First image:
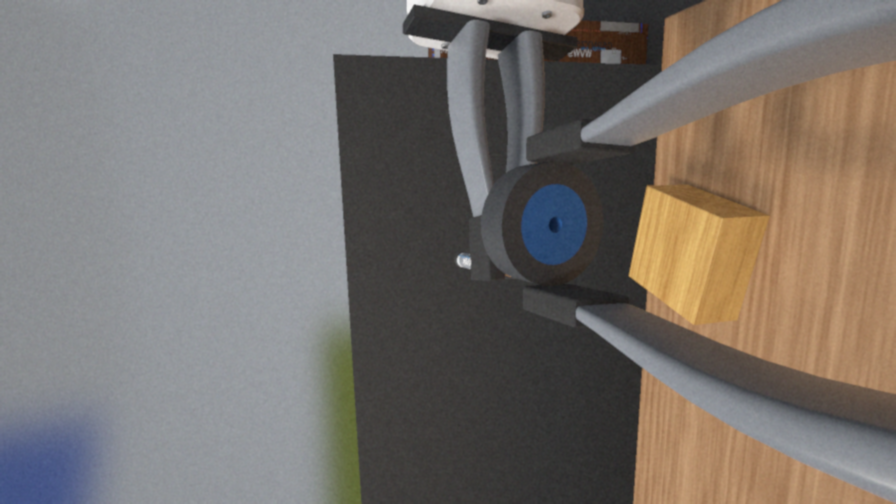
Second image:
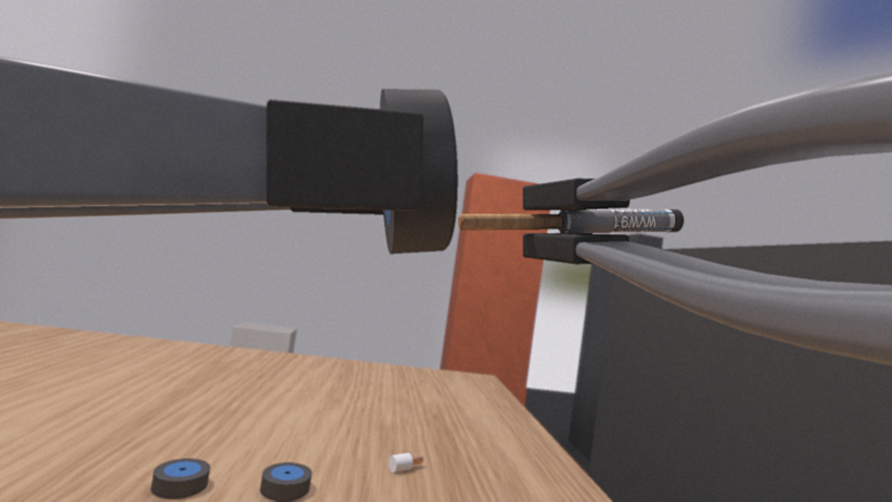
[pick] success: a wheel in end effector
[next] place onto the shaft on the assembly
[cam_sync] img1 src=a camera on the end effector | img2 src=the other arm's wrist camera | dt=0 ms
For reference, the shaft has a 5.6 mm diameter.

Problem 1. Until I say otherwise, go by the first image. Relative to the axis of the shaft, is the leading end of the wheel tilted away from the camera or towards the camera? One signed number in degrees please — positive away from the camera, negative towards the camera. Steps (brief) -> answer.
Leading end at (530, 222)
10 mm back along its center line: (546, 224)
If it were straight, that would be at (545, 223)
The difference has a component of 0.9 px away from the camera
At about 2.31 px/mm, that's 0.9 / 2.31 = 0.4 mm
Its tail end leans asin(0.4 / 10) = 2° that way, so its leading end points towards the camera
Answer: -2

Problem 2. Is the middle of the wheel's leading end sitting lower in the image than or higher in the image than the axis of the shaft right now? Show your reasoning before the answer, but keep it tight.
Leading end at (530, 222), shaft at (542, 278)
Gap along the axis ≈ 11.1 mm
Pushed straight on, it lands at (515, 222)
Its miss has a component of 51.6 px up in the image
Scale that way ≈ 2.41 px/mm
Offset = 51.6 / 2.41 = 21.4 mm
Answer: Higher

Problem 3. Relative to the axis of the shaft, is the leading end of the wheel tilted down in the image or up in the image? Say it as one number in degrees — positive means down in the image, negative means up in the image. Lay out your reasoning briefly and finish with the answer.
Leading end at (530, 222)
10 mm back along its center line: (546, 224)
If it were straight, that would be at (545, 223)
The difference has a component of 0.4 px down in the image
At about 2.74 px/mm, that's 0.4 / 2.74 = 0.1 mm
Its tail end leans asin(0.1 / 10) = 1° that way, so its leading end points up in the image
Answer: -1

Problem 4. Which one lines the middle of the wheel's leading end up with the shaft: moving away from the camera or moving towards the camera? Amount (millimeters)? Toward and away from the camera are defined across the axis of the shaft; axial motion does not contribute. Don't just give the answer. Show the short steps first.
The first image: leading end at (530, 222), shaft at (542, 278)
The second image: leading end at (441, 172), shaft at (459, 222)
Let g be the gap along the axis, d the offset away from the first image's camera, and s the offset downward in the first image
s ≈ -21.4 mm
In the first image it looks -9.3 mm out along the axis: 0.57 g + 0.82 d + 0.08 s = -9.3
In the second image it looks 5.0 mm out along the axis: 0.97 g + 0.03 d + 0.24 s = 5.0
Solving: g = 11.0 mm, d = -16.9 mm
Answer: Away, 16.9 mm
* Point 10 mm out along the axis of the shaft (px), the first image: (556, 281)
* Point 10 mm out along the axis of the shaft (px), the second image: (430, 222)
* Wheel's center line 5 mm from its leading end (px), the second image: (423, 173)
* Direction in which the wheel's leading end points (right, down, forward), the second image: [0.98, -0.06, 0.21]
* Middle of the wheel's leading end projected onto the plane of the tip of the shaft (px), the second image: (479, 173)

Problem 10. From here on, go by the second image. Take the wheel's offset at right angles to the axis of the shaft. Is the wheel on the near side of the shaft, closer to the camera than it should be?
Yes

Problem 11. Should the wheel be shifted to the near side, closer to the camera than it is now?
No

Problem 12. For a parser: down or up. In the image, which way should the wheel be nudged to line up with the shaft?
down

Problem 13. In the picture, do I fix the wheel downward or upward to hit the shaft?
Fix it downward in the picture.
